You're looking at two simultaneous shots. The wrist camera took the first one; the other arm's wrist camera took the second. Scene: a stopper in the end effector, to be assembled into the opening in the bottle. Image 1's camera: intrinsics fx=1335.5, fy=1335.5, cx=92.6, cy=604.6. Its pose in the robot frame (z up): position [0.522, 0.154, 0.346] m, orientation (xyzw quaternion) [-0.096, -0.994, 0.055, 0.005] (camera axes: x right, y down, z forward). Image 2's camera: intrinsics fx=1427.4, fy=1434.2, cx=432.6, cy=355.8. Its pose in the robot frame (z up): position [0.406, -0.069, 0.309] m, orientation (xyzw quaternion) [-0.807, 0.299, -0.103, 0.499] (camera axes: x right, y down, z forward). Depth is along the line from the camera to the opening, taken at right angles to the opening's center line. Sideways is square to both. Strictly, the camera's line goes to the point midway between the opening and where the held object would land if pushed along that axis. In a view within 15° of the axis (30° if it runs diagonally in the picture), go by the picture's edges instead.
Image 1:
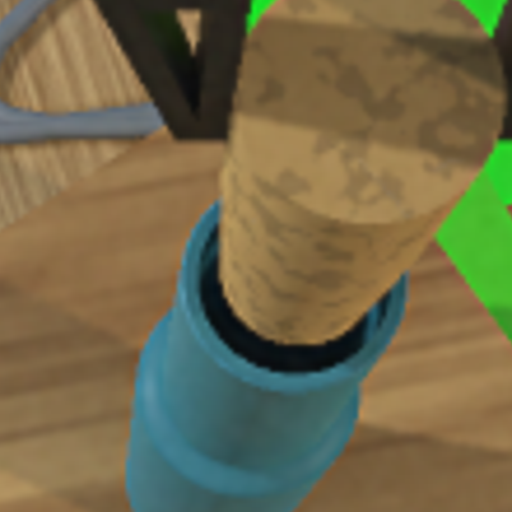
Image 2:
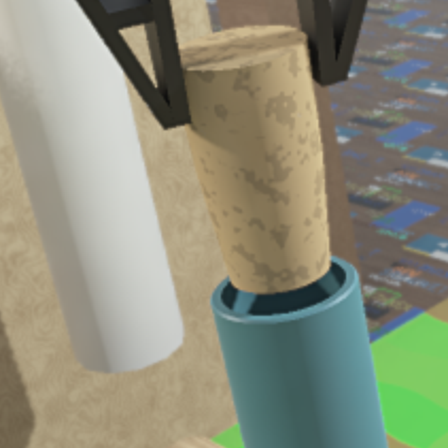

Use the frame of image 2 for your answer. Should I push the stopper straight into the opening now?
Yes. It's lined up and straight, so guide it straight in.
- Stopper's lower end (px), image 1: (299, 269)
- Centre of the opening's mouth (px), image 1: (294, 280)
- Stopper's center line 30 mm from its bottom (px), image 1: (356, 124)
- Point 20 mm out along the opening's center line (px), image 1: (329, 198)
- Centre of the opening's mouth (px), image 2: (283, 285)
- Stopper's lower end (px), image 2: (280, 269)
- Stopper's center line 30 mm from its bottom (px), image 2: (243, 80)
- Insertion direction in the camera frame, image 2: [0.13, 0.87, 0.48]
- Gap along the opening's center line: 2.7 mm
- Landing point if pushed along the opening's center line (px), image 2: (283, 285)
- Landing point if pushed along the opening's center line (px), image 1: (295, 278)
